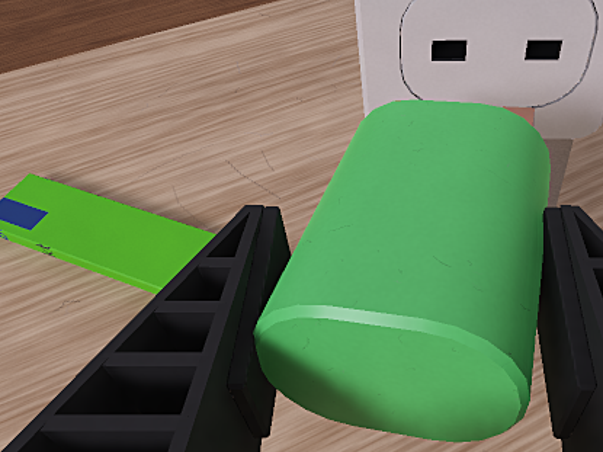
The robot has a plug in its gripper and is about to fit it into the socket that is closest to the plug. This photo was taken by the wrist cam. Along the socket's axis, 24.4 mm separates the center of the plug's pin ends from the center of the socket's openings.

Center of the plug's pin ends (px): (464, 111)
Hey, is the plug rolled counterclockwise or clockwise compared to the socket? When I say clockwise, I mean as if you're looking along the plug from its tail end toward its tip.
Counterclockwise
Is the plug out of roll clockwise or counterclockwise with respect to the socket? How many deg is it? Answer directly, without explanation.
Counterclockwise, 5 degrees
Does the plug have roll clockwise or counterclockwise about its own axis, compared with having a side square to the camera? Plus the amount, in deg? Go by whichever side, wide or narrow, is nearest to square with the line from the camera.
Counterclockwise, 15 degrees
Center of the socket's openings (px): (496, 50)
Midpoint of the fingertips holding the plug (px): (411, 239)
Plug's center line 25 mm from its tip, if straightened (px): (471, 204)
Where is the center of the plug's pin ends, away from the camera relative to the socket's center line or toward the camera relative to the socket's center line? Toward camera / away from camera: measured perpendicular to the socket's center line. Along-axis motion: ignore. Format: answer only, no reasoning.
Toward
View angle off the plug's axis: 34 degrees
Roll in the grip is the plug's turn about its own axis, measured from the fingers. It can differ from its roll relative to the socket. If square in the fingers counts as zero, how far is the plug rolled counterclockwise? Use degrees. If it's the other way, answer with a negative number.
4
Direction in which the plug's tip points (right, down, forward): [0.22, -0.63, 0.74]
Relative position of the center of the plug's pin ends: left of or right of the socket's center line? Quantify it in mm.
Left, 8 mm
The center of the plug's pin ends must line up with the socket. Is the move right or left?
Right
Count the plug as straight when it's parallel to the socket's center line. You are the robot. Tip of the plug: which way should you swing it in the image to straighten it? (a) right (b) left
b
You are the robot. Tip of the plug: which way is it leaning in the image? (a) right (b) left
a
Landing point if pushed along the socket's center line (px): (458, 41)
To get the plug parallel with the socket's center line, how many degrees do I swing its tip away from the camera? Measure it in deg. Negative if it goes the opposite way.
-10
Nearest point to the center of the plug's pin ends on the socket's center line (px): (506, 120)
